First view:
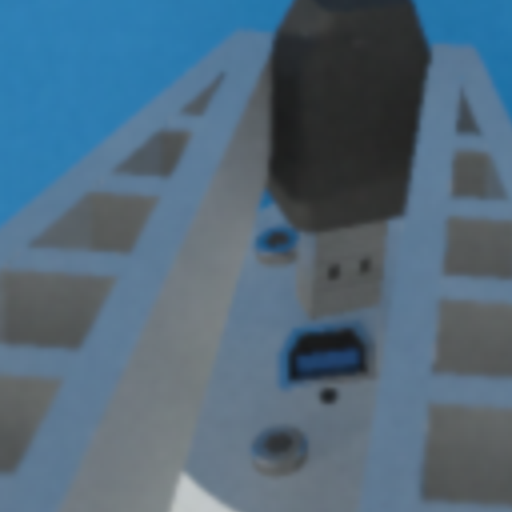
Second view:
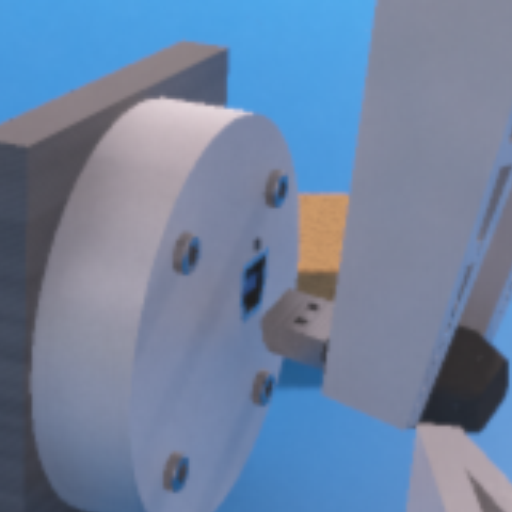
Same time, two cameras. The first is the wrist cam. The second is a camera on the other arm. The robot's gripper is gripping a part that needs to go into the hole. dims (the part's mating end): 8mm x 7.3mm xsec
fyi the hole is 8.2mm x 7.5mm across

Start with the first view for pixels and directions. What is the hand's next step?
Tilt the part's tail end 9° to the left and 3° toward the viewer, pivoting on its tip. Twist it 20° clockwise, as seen from its tail end. Move the part 1.3 mm to the left and 4.4 mm toward the viewer. Then push it straight in.
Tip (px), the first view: (332, 294)
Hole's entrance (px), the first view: (327, 354)
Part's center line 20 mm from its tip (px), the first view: (345, 132)
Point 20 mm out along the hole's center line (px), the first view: (309, 200)
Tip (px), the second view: (275, 321)
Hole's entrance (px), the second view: (253, 286)
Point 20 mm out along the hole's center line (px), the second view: (380, 311)
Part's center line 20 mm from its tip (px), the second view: (393, 362)
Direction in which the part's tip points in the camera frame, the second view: [-0.85, -0.28, 0.45]
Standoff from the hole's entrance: 4.2 mm
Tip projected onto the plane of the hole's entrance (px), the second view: (249, 316)
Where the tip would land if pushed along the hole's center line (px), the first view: (336, 325)

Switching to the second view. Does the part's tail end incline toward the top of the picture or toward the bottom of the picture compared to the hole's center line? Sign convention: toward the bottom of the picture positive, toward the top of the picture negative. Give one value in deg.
6
